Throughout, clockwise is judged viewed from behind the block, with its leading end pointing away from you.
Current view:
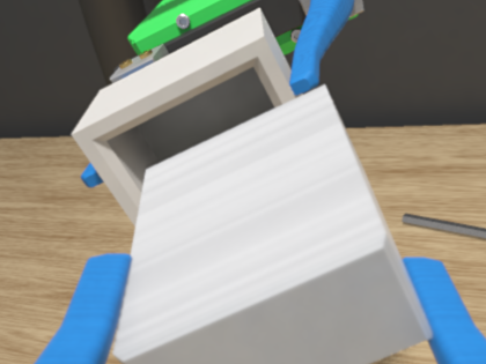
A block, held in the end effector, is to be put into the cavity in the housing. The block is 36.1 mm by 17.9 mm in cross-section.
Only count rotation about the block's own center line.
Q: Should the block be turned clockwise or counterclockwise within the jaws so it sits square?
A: clockwise
